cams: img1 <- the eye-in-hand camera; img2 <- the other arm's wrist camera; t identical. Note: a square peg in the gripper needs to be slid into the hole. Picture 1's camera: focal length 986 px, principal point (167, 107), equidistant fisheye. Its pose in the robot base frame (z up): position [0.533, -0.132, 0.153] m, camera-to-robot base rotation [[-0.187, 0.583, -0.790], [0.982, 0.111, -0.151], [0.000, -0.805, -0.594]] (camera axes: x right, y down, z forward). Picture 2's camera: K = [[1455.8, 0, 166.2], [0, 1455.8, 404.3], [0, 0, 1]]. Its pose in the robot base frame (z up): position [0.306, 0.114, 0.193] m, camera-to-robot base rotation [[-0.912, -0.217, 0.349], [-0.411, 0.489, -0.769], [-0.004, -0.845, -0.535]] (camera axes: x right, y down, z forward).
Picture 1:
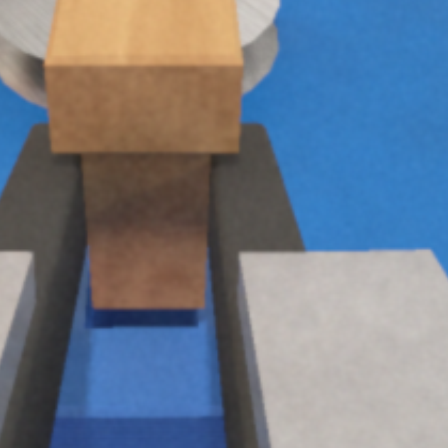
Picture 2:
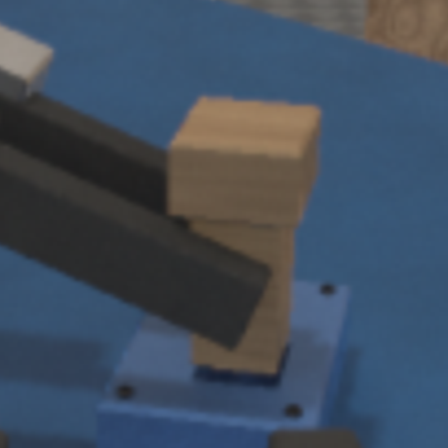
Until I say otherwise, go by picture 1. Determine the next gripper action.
Shift the square peg 1.5 mm left. Then push it straight in.
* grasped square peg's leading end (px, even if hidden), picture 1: (149, 272)
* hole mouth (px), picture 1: (141, 286)
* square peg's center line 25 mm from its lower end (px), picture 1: (147, 168)
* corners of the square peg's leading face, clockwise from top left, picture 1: (104, 240), (195, 240), (197, 307), (100, 307)
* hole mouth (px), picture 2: (242, 362)
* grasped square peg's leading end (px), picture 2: (241, 351)
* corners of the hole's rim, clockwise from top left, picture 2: (208, 336), (291, 345), (278, 389), (190, 379)
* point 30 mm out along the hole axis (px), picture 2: (245, 246)
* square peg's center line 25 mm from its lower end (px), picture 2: (243, 254)
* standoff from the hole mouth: 3.7 mm
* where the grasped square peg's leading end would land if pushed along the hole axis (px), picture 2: (240, 365)
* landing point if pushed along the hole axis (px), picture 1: (149, 286)
